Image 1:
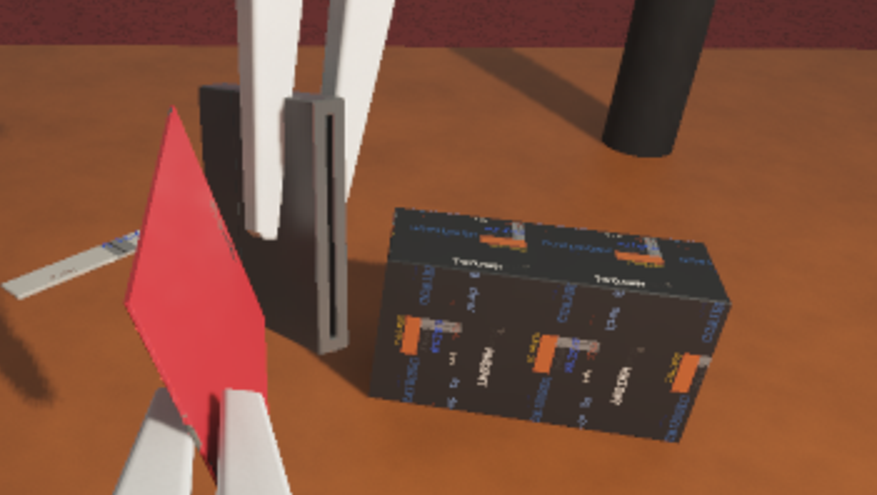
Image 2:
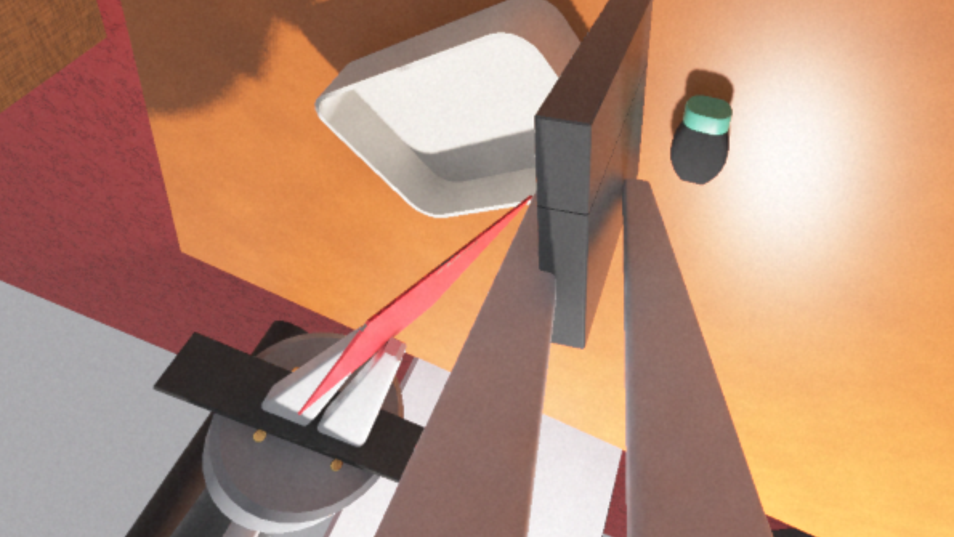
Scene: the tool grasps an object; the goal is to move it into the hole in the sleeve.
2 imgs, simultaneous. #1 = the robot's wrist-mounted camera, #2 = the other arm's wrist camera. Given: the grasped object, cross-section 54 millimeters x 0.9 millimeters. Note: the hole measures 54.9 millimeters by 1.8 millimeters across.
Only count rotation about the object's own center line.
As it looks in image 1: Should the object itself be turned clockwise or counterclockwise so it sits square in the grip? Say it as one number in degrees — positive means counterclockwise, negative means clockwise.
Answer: -25

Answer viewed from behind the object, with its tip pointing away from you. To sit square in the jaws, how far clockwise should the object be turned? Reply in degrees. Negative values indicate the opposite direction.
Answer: 25

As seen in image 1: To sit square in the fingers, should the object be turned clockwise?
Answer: yes
